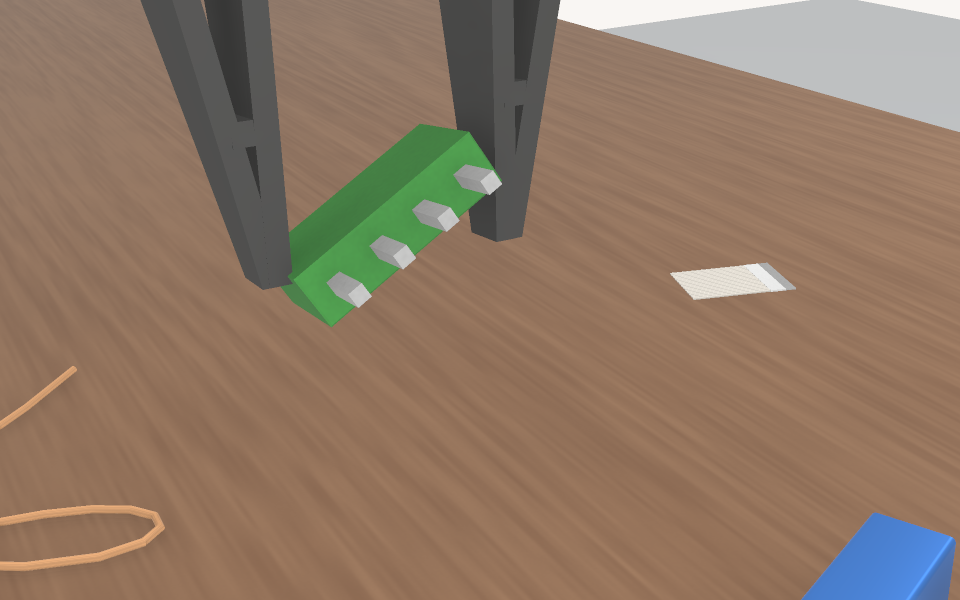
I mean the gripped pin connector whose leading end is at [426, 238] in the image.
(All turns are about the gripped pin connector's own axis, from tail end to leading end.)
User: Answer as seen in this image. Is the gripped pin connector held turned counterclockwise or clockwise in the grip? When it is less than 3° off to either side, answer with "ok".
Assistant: counterclockwise

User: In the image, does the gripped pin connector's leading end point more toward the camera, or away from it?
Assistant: toward

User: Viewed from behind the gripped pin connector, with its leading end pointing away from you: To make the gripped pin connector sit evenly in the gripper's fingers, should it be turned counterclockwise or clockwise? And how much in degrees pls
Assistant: counterclockwise, 30°
